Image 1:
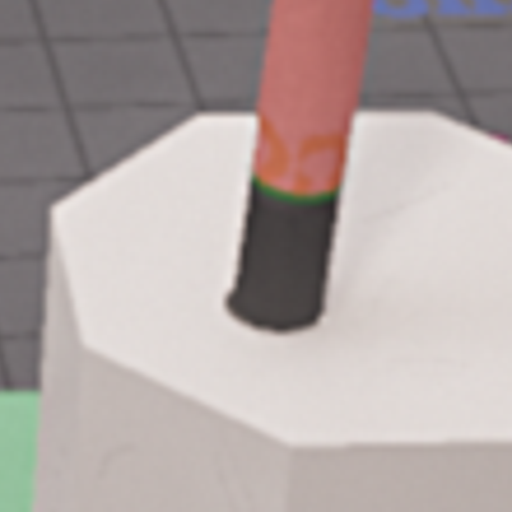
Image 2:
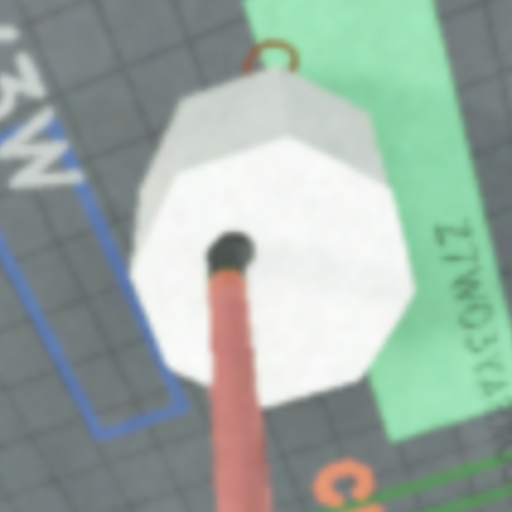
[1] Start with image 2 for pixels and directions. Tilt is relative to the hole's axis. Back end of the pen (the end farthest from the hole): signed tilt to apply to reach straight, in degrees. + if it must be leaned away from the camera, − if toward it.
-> -3°

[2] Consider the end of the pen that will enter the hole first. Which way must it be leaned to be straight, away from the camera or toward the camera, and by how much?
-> Away from the camera, 3°

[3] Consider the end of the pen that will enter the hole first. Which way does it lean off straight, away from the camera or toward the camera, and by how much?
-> Toward the camera, 3°

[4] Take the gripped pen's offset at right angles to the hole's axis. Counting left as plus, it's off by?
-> 1.9 mm

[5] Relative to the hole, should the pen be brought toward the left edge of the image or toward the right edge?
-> It should be brought toward the right edge.

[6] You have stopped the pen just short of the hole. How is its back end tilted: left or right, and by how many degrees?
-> Right, 2°
